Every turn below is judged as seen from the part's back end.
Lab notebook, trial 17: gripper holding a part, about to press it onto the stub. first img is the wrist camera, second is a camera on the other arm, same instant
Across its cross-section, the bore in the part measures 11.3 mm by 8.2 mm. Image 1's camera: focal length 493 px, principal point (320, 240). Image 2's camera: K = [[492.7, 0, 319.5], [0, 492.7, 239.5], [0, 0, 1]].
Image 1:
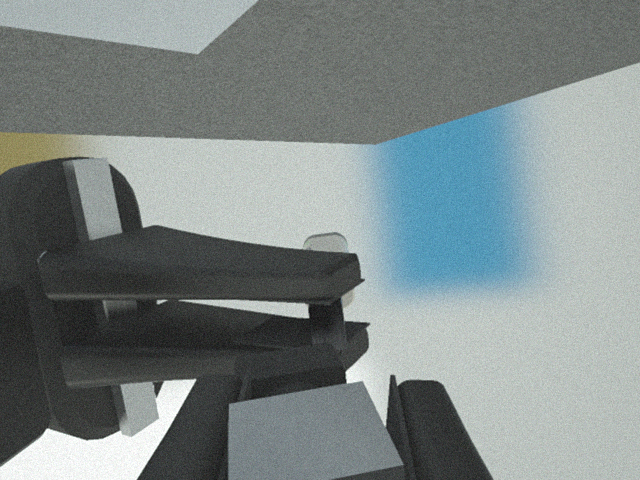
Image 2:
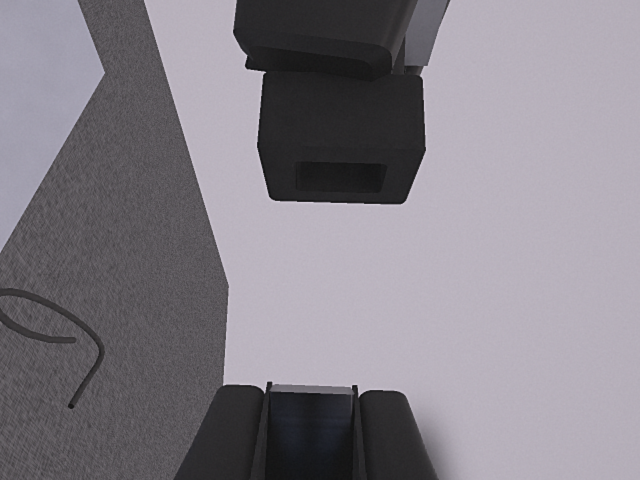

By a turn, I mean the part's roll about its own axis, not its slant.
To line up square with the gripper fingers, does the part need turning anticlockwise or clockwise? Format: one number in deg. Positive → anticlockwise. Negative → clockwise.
-8
